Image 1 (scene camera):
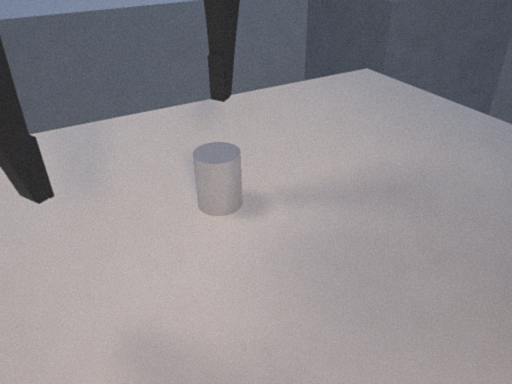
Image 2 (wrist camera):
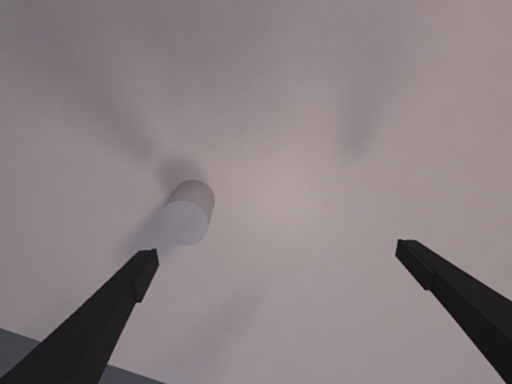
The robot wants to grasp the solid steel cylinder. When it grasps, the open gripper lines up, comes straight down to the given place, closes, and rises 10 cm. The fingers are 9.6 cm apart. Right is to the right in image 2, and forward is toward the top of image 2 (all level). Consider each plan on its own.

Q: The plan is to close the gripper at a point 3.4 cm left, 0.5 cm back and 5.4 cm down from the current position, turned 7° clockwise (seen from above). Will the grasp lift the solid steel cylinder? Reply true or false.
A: true

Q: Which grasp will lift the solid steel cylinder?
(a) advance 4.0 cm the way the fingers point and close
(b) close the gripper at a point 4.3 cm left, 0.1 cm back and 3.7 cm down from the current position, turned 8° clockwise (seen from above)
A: (b)

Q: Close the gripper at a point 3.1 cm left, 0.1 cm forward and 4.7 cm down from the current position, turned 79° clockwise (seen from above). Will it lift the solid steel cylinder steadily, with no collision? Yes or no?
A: No

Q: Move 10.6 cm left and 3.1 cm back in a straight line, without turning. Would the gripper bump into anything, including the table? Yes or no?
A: No

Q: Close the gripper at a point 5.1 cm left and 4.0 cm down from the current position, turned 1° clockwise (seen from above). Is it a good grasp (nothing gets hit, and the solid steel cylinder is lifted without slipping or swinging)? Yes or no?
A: Yes

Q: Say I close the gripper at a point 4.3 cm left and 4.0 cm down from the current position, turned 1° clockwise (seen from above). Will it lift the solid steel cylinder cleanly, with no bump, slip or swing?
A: Yes.

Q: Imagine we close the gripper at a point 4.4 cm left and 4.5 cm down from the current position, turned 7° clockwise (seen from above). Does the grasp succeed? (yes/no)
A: yes

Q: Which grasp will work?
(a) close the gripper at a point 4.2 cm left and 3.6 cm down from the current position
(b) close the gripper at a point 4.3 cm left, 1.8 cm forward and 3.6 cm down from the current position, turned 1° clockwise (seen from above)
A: (a)

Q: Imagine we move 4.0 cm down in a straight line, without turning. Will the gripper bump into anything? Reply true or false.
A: true

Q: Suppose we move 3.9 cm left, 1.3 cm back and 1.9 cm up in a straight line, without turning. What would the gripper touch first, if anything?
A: Nothing
